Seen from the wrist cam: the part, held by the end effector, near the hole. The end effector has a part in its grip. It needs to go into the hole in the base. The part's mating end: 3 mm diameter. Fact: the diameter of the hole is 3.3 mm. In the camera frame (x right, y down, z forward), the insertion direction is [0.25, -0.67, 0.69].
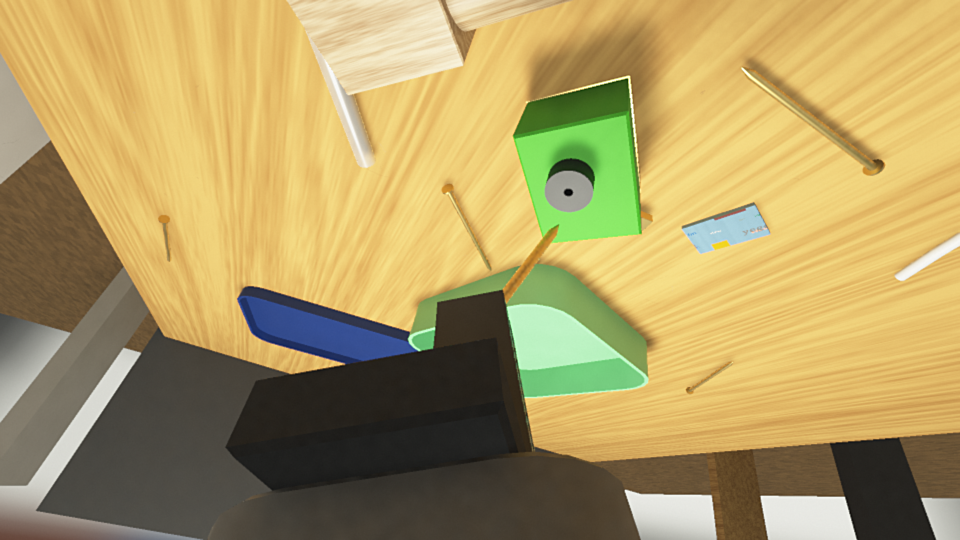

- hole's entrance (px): (568,192)
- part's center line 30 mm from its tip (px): (511,287)
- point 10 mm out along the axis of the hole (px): (565,208)
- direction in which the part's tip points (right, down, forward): [0.52, -0.61, 0.60]
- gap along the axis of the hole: 22 mm
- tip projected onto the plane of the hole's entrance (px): (566,187)

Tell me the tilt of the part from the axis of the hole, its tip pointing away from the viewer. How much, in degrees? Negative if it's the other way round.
-2

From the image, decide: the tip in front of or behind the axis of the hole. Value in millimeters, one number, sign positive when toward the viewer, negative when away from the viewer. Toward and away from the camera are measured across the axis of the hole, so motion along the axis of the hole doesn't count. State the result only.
2

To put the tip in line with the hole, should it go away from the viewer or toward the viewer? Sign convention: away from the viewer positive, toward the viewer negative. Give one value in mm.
2

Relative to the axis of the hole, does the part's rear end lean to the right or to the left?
left

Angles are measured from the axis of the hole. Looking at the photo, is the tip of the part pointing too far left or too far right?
It's pointing too far right.
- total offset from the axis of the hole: 2 mm
